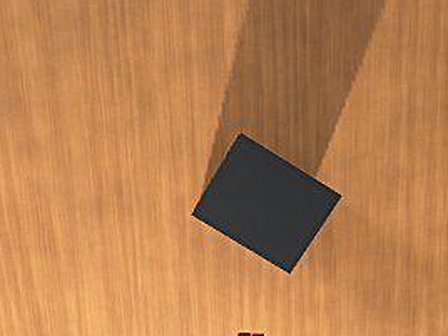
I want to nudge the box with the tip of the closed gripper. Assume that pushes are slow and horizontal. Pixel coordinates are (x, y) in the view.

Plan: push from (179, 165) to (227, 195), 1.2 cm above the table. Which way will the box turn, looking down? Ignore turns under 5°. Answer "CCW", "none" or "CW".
CCW
